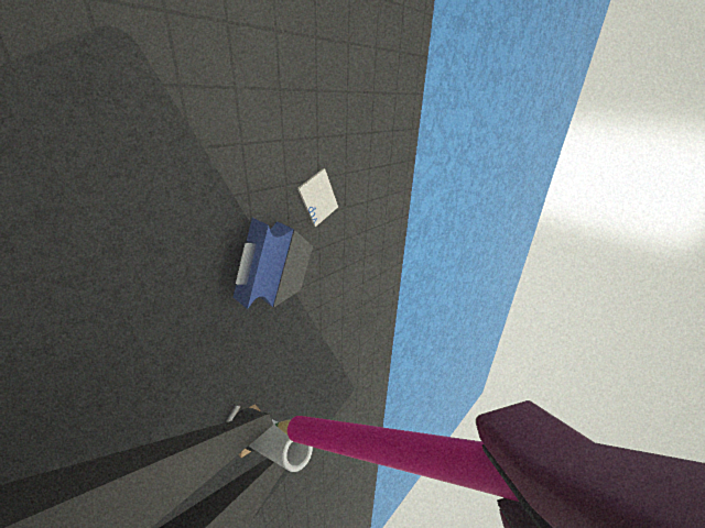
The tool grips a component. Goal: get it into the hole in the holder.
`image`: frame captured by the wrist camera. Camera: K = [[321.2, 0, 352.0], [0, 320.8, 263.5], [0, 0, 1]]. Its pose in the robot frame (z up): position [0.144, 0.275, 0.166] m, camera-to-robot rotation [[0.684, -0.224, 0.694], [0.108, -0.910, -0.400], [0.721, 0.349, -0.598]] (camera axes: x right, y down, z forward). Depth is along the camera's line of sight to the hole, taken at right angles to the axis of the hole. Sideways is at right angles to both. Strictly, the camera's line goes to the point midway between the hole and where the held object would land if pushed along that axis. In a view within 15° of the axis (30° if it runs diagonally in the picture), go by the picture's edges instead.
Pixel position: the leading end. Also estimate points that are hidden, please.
(276, 424)
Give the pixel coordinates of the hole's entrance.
(298, 452)
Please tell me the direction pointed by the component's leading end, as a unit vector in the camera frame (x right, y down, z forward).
[-0.63, 0.27, 0.73]
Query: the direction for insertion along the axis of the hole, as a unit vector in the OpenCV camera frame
[-0.67, 0.15, 0.73]
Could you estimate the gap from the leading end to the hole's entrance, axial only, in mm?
2.1
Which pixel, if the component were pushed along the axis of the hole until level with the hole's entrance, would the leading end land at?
(273, 423)
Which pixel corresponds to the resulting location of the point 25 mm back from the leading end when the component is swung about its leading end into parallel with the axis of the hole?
(313, 440)
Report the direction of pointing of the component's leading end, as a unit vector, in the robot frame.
[0.01, -0.61, -0.79]
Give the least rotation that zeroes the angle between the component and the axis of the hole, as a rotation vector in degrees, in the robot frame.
[7, 0, 0]
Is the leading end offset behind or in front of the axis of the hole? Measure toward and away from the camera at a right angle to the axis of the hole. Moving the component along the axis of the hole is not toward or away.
in front
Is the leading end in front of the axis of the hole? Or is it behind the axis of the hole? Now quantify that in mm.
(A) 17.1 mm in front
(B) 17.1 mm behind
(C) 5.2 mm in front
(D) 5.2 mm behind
A
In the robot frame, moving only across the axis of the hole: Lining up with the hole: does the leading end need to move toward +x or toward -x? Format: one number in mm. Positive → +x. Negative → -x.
6.6
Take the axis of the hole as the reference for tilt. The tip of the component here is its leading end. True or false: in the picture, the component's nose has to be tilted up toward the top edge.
True
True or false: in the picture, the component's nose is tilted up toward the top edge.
False
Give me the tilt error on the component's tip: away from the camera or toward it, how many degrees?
Away from the camera, 6°
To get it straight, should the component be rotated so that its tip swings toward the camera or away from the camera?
Toward the camera
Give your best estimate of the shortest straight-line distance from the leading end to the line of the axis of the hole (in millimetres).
18.0
